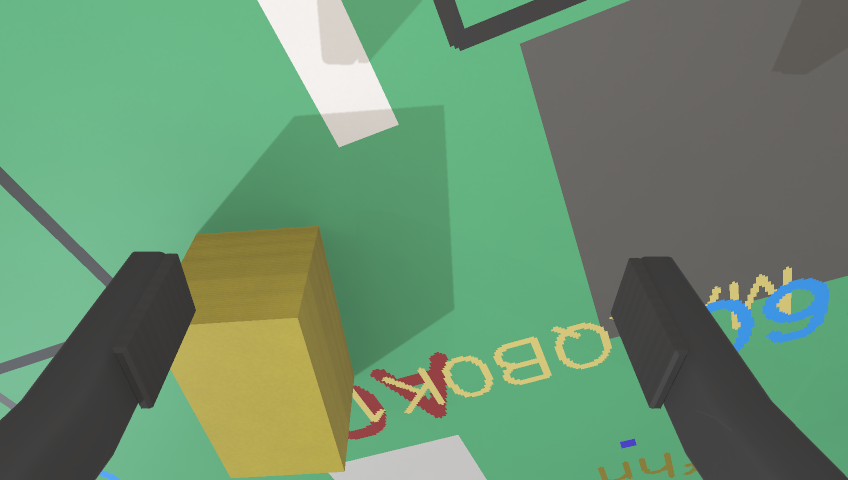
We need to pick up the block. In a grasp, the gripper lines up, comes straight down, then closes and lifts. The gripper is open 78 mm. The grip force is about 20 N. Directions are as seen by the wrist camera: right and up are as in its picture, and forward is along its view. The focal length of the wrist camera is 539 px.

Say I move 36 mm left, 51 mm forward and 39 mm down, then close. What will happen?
It's held firmly, and lifts cleanly.

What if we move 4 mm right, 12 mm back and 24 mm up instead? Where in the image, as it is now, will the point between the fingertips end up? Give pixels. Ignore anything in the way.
(428, 138)
